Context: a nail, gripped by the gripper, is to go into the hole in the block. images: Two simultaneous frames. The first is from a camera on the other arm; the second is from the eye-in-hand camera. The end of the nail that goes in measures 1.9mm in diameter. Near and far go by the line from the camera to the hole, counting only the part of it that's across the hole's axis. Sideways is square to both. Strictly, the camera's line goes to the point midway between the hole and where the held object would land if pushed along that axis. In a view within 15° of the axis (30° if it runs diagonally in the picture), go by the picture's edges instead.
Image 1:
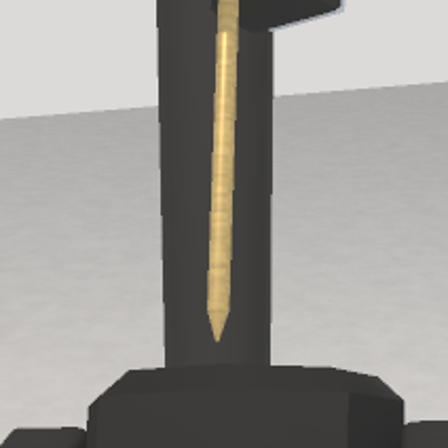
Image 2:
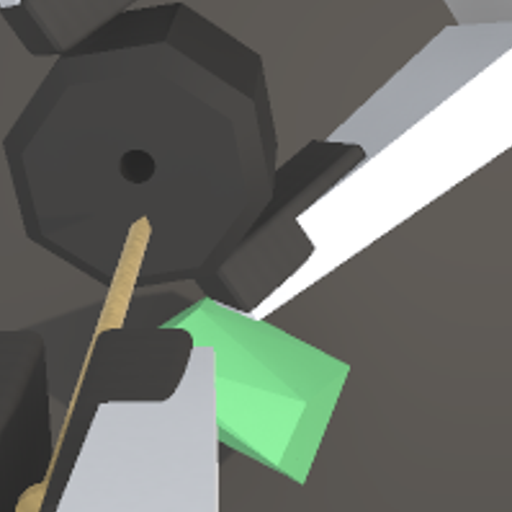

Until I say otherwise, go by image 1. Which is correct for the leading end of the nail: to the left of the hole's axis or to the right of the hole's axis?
left

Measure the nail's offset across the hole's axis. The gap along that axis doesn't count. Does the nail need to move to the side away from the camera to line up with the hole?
No

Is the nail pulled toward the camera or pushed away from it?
pushed
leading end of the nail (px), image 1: (217, 341)
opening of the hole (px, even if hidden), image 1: (257, 377)
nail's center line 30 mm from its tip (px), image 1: (227, 34)
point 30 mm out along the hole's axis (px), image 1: (267, 60)
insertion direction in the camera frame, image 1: [0.02, 0.97, -0.24]
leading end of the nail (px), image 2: (144, 217)
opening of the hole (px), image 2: (137, 166)
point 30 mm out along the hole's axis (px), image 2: (84, 309)
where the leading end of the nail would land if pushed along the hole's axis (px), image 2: (149, 203)
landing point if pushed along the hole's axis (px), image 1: (215, 379)

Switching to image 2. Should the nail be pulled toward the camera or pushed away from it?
pulled
